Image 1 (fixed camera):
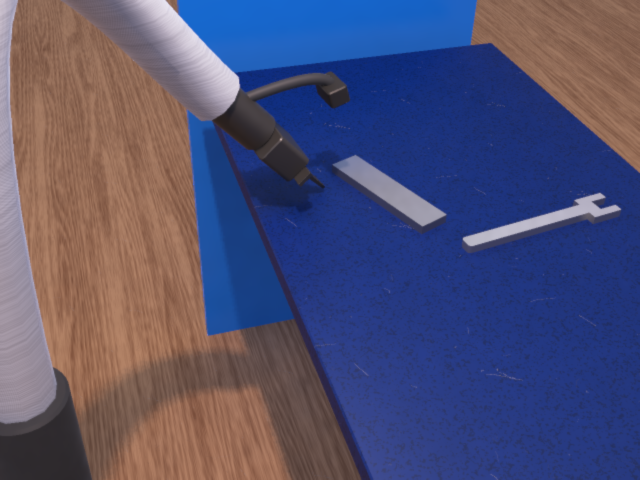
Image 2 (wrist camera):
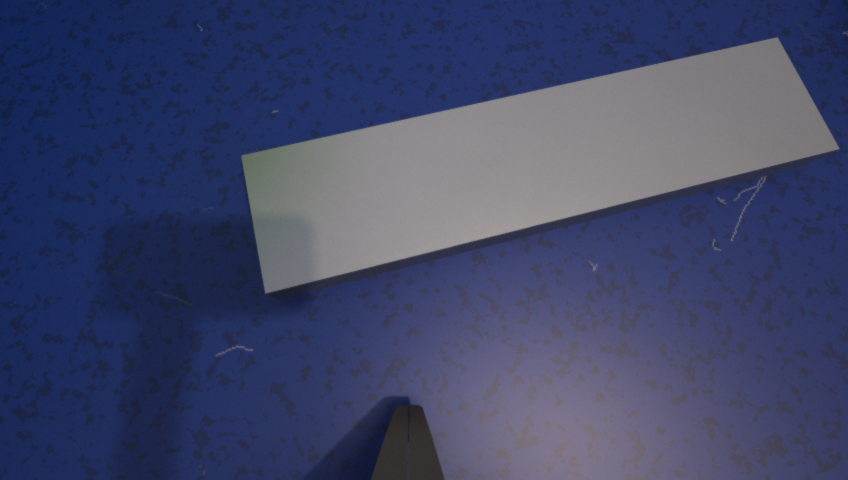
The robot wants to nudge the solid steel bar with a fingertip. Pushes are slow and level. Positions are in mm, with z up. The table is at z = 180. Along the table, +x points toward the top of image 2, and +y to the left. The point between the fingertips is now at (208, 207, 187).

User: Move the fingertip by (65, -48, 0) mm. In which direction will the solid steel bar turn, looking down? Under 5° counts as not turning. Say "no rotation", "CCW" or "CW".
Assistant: no rotation

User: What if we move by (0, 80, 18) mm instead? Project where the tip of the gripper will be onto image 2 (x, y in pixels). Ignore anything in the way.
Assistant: (48, 418)
